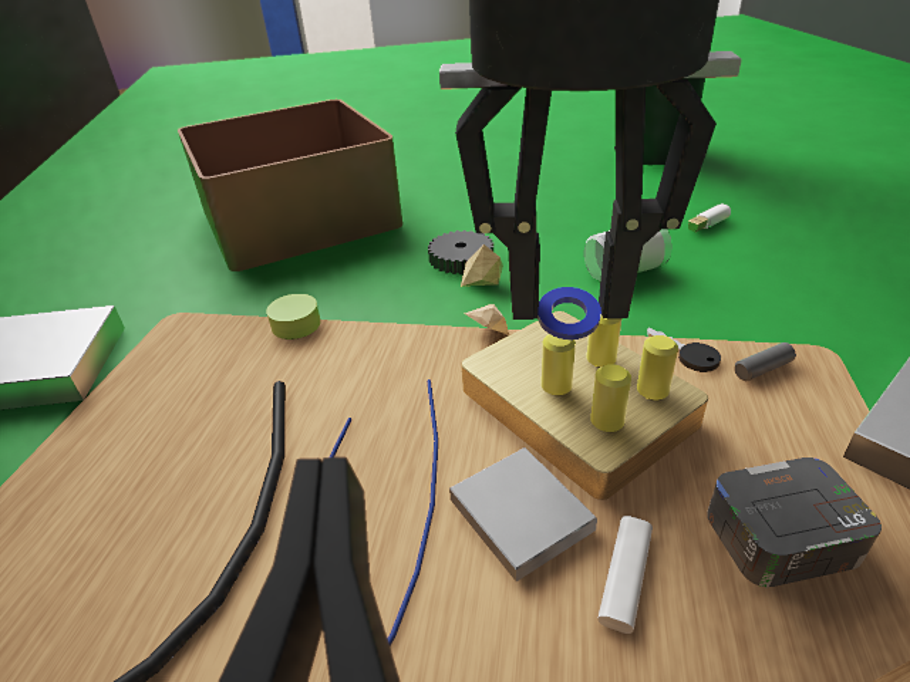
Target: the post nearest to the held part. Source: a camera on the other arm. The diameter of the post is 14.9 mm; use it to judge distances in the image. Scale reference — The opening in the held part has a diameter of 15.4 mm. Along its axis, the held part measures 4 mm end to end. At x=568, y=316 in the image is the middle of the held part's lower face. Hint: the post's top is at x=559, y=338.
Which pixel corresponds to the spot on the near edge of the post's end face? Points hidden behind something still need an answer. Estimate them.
x=558, y=346

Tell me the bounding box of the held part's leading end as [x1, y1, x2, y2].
[537, 293, 599, 340]

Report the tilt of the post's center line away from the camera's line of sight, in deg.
53.6°

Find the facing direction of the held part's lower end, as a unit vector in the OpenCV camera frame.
[0.06, 0.61, 0.79]

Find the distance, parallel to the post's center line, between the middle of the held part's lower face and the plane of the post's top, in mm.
12.6 mm

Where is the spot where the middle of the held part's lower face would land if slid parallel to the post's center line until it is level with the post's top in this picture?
x=566, y=338

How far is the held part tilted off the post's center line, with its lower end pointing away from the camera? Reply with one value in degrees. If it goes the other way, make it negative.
15.3

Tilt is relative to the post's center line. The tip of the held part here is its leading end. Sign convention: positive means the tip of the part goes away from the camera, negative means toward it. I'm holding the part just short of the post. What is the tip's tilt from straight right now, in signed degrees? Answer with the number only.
15.3

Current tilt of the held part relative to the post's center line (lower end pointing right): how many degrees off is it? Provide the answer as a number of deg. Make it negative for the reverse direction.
-2.2
